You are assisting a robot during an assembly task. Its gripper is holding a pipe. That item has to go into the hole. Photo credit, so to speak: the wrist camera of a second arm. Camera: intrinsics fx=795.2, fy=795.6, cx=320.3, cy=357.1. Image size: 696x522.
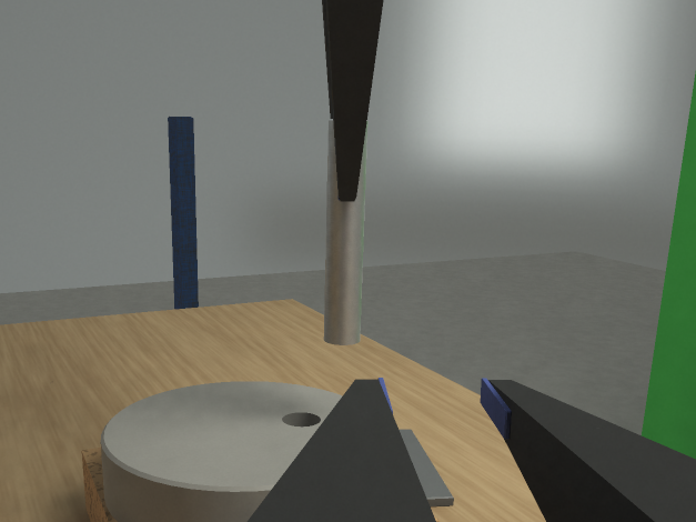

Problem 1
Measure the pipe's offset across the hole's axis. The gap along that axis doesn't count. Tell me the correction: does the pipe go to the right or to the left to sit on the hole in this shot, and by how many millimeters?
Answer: To the left, 15.2 millimeters
